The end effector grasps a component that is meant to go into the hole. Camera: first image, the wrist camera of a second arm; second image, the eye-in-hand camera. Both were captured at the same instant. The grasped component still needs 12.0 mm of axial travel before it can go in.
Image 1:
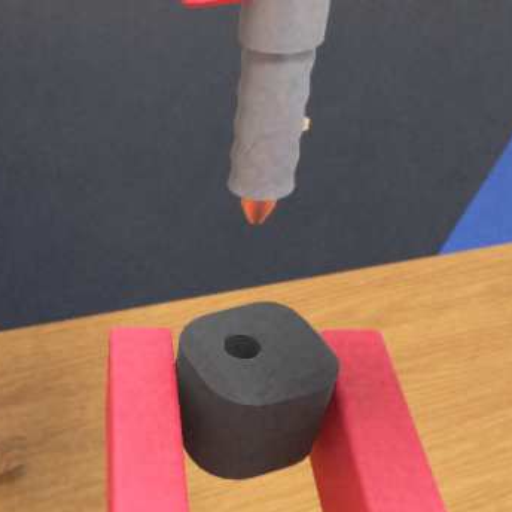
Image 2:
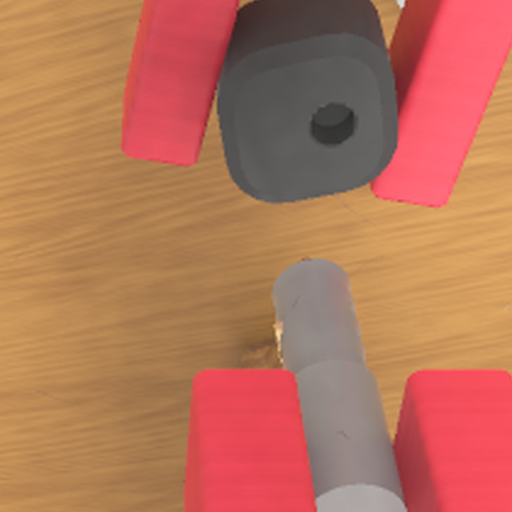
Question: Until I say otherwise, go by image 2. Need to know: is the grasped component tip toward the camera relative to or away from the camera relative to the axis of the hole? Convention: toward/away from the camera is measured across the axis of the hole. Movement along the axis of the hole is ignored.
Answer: Away
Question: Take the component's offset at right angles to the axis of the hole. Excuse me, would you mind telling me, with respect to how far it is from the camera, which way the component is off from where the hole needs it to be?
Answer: Too far from the camera
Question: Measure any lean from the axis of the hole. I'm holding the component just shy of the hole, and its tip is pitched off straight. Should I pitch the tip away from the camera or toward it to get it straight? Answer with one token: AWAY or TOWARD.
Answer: AWAY
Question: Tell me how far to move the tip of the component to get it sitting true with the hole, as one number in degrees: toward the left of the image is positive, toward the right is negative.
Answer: -2°
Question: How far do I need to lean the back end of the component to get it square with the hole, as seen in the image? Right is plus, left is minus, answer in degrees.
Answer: -2°
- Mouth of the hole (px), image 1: (242, 345)
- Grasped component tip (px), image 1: (255, 220)
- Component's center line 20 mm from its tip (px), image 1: (277, 59)
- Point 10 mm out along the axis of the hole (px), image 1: (257, 282)
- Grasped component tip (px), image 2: (306, 264)
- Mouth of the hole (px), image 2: (333, 125)
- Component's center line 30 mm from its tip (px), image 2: (340, 450)
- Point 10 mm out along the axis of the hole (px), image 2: (340, 168)
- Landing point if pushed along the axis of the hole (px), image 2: (300, 209)
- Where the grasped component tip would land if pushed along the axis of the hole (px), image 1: (239, 295)
